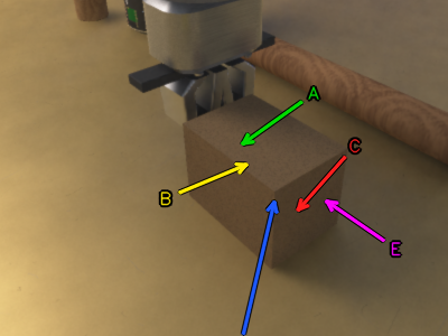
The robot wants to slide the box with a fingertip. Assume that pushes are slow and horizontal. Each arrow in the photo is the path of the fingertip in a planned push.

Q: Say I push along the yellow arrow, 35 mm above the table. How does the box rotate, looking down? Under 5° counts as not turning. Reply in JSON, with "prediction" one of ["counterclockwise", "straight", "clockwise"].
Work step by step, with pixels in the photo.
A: The push goes from (180, 192) to (246, 164).
In the photo, it goes mostly right.
The center of mass is at (260, 174). Projected to the push's height, it's at (261, 158).
The push's line passes through the center of mass.
Pushing right, through the center of mass, slides it with almost no turn.
Answer: {"prediction": "straight"}
